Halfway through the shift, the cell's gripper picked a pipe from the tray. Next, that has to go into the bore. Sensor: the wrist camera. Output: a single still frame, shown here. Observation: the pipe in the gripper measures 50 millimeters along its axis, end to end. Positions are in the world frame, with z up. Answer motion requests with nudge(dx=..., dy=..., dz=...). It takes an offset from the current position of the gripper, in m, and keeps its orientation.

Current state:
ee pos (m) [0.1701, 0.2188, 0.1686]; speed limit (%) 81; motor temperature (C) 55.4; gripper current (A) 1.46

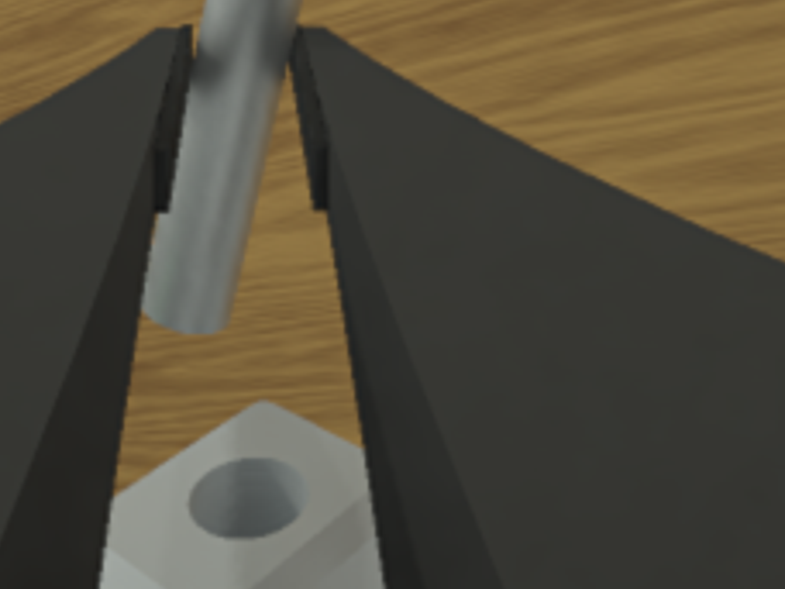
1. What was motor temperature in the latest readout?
55.4 C
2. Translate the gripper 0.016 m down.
nudge(dx=0.0000, dy=0.0000, dz=-0.0160)
